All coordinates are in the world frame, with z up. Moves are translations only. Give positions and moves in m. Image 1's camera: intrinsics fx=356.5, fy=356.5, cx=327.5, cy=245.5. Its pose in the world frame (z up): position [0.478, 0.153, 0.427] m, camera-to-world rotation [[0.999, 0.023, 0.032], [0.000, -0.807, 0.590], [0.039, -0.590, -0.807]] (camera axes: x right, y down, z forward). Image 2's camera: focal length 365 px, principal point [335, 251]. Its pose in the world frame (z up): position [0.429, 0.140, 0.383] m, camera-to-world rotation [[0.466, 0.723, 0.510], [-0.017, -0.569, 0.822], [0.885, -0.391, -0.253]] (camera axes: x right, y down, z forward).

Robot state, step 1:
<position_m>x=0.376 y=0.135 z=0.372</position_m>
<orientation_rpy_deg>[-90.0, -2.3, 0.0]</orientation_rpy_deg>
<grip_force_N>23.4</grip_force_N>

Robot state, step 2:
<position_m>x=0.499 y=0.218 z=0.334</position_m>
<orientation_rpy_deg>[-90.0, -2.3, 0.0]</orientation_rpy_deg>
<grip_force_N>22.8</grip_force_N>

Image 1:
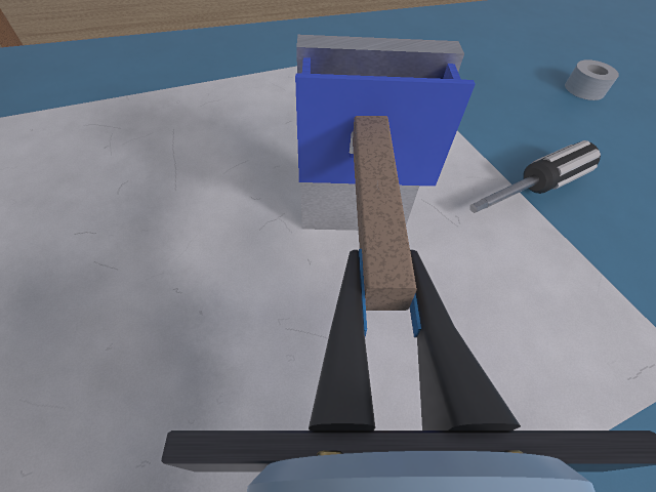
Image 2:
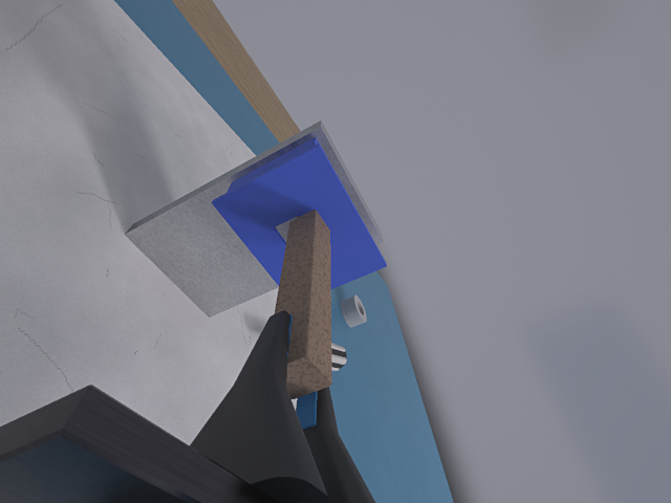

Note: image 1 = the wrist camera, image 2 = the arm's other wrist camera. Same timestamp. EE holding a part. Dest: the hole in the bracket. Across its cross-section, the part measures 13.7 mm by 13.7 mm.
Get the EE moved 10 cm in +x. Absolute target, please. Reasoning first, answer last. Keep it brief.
Now at x=0.499 y=0.218 z=0.334
Move by x=0.100 y=0.000 z=0.000
x: 0.499 + 0.100 = 0.599
y: 0.218 + 0.000 = 0.218
z: 0.334 + 0.000 = 0.334
Final answer: x=0.599 y=0.218 z=0.334
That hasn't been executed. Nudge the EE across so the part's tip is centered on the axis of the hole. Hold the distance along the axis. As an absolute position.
x=0.499 y=0.218 z=0.326
